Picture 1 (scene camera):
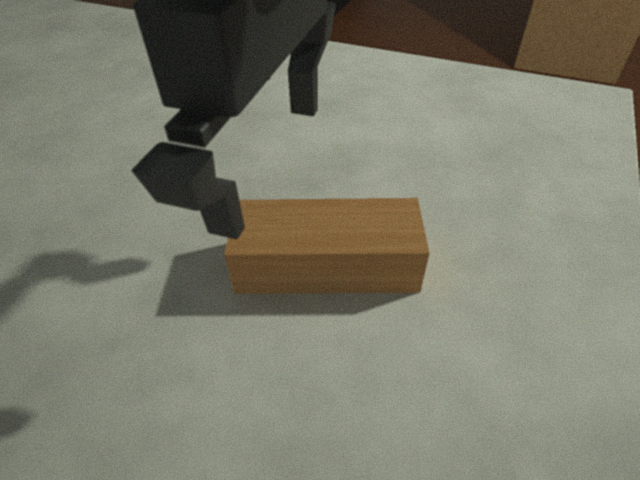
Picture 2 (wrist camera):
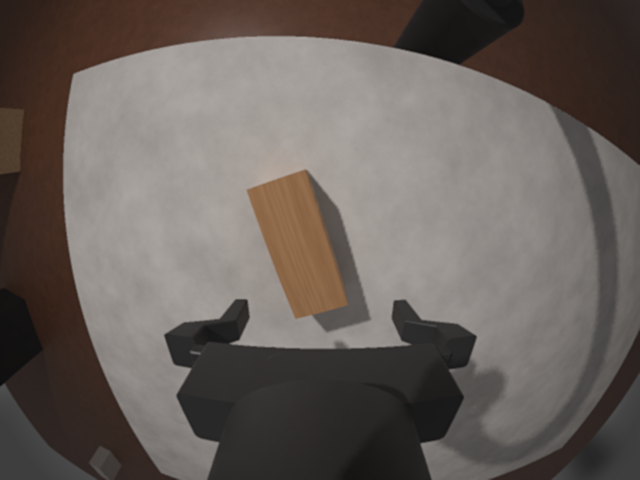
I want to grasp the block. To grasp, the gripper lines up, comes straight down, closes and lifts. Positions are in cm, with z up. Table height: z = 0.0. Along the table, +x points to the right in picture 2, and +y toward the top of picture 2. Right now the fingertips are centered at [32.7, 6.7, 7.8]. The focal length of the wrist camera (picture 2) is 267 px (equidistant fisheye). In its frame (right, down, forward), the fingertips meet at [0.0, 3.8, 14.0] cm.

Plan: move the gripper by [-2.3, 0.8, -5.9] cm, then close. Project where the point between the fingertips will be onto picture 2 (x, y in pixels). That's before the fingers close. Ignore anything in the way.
[289, 261]

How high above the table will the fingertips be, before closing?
1.9 cm

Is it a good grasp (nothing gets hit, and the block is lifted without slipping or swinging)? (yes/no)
yes
